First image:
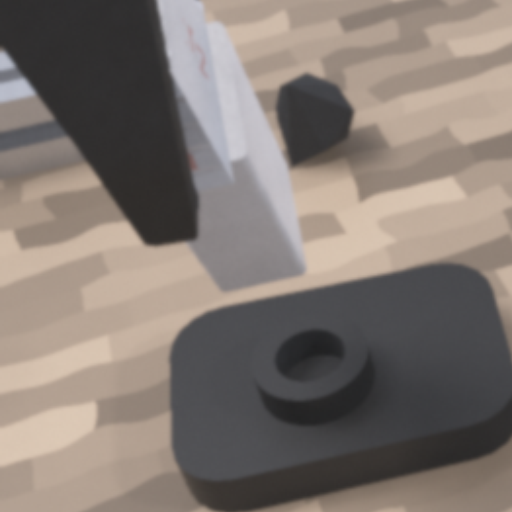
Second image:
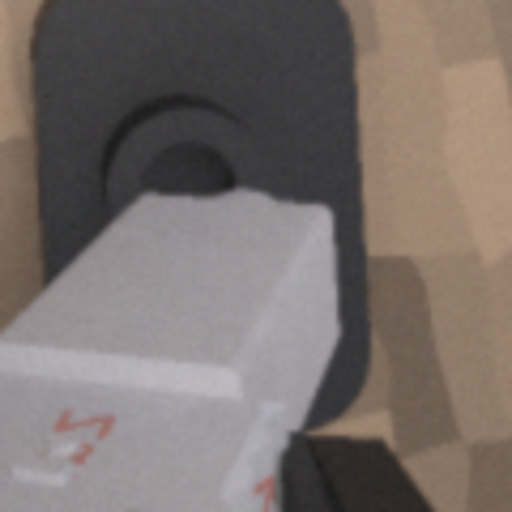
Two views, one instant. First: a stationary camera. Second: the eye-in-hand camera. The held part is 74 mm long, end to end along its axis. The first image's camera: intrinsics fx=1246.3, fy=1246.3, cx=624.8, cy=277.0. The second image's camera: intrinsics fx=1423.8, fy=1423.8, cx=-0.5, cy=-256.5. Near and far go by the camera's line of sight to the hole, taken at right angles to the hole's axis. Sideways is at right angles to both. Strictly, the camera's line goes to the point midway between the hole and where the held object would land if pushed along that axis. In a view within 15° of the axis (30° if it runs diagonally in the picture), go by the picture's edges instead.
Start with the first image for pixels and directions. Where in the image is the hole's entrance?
(310, 355)

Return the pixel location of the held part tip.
(263, 242)

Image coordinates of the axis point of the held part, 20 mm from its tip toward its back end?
(234, 192)

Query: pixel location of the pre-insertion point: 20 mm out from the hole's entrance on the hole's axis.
(286, 276)

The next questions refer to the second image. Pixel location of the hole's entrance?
(188, 190)

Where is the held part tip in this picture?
(249, 246)

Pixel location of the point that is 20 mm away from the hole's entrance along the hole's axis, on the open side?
(220, 245)

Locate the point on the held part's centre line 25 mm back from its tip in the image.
(191, 331)

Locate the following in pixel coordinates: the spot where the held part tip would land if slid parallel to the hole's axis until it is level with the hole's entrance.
(202, 172)

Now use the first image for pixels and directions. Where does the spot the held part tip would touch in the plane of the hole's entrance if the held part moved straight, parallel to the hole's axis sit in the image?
(296, 350)

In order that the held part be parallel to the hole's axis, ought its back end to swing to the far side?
yes

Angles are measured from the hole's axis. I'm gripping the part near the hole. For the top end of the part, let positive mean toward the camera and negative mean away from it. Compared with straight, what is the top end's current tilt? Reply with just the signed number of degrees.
24

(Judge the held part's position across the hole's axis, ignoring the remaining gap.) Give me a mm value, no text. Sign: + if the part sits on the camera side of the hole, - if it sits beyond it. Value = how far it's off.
-2.1

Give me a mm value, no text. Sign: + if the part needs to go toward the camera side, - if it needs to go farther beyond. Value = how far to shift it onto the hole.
2.1

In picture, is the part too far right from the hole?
No
